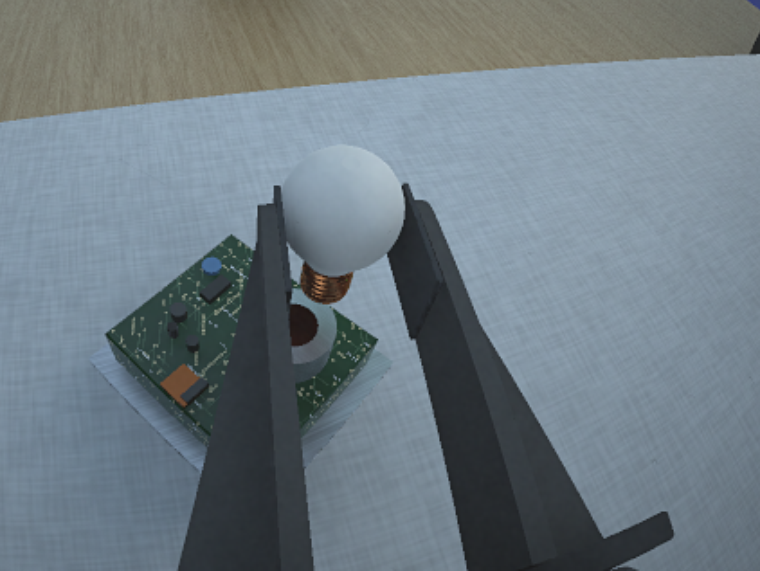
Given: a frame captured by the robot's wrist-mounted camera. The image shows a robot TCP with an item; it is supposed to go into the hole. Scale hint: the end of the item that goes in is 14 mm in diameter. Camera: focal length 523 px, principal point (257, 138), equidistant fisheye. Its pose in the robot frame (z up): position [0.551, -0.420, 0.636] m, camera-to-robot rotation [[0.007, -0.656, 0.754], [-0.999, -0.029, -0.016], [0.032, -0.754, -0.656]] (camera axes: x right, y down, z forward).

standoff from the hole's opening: 16.5 mm
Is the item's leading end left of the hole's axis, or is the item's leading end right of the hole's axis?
right
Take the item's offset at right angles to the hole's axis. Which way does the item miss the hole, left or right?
right
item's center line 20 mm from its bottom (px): (334, 239)
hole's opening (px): (293, 324)
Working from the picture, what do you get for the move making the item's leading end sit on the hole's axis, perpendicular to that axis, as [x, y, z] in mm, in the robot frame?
[-3.7, 7.2, 0.0]
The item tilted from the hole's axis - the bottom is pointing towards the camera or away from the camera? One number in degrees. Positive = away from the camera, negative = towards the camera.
-0.5
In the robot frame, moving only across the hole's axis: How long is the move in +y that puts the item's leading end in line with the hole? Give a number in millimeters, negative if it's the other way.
7.2
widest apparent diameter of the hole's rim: 50 px
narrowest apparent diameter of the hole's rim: 43 px
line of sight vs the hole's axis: 29.1 deg
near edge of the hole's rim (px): (288, 346)
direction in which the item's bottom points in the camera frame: [-0.03, 0.76, 0.65]
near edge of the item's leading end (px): (320, 304)
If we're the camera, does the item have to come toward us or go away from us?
toward us
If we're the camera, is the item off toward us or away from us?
away from us
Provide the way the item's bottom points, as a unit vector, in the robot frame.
[-0.01, 0.00, -1.00]
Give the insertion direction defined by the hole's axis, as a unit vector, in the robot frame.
[0.00, 0.00, -1.00]
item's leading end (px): (324, 284)
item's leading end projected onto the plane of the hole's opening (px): (317, 313)
